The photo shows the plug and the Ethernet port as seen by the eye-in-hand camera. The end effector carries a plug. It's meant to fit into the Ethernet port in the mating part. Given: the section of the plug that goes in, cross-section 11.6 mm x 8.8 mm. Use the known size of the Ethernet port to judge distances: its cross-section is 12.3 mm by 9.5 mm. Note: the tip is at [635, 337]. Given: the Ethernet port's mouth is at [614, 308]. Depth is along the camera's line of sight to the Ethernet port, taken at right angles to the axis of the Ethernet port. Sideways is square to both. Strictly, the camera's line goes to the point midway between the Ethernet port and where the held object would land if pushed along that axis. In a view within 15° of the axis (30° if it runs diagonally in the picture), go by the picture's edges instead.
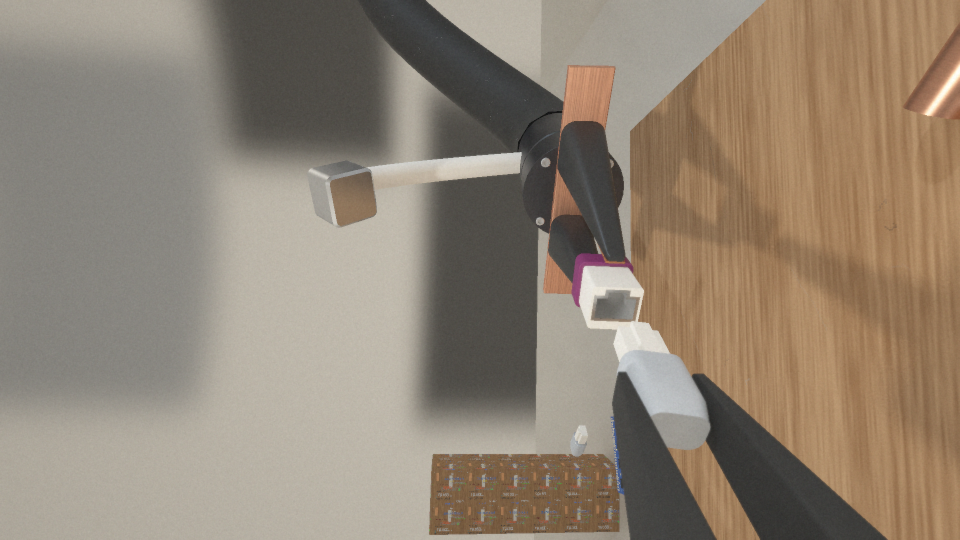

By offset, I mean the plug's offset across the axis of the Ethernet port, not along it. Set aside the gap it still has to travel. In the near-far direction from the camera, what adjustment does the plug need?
Move it nearer the camera.
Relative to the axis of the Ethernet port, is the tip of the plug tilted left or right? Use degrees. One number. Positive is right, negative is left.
3
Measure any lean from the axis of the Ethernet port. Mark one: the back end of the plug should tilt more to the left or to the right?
right
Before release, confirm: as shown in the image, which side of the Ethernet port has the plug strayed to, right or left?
Right
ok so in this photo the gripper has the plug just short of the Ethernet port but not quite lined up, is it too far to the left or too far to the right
too far to the right
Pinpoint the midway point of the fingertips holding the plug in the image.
[655, 386]
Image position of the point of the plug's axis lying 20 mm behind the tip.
[654, 381]
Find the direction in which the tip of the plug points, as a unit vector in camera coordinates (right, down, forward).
[0.10, -0.42, 0.90]
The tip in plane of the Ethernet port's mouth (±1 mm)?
no
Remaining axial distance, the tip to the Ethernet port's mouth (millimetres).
10.4 mm
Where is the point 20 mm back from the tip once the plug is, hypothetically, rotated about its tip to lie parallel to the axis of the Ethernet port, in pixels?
[658, 381]
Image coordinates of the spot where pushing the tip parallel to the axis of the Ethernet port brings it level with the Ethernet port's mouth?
[625, 318]
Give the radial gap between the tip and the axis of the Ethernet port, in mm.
5.3
